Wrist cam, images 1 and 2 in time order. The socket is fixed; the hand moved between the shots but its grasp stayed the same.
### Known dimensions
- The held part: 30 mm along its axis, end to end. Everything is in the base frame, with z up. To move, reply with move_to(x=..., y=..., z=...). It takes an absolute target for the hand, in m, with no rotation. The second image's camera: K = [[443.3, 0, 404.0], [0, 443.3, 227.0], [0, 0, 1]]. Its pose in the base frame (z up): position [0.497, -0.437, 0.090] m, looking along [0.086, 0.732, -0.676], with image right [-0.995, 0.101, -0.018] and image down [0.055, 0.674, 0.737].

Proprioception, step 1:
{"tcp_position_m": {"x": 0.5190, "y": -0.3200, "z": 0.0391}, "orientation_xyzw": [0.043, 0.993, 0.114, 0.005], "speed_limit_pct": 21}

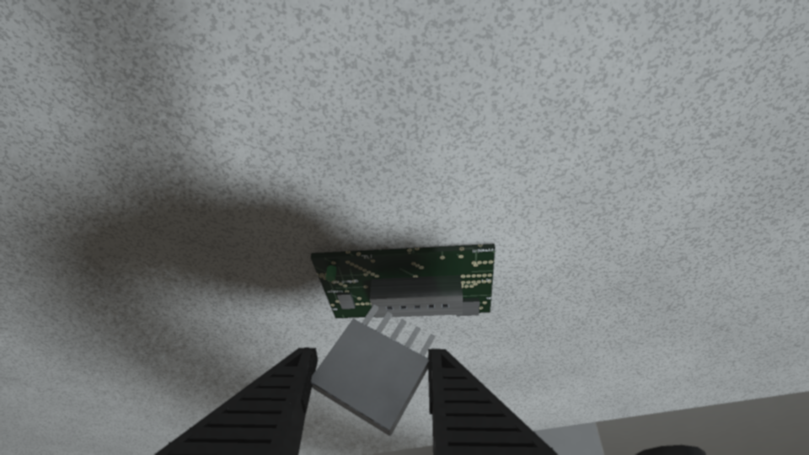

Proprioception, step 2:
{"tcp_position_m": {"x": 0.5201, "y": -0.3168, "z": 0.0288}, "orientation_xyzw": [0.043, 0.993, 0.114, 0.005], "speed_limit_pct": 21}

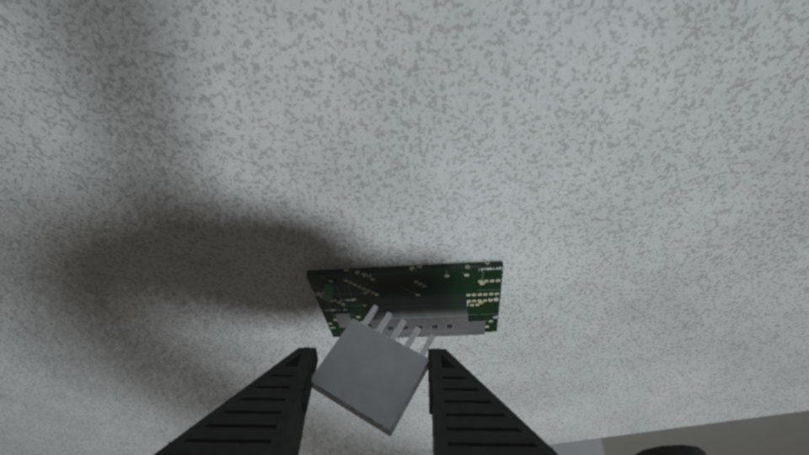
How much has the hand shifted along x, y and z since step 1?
{"x": 0.0011, "y": 0.0032, "z": -0.0103}

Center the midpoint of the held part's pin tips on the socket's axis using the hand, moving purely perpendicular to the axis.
move_to(x=0.5162, y=-0.3026, z=0.0288)
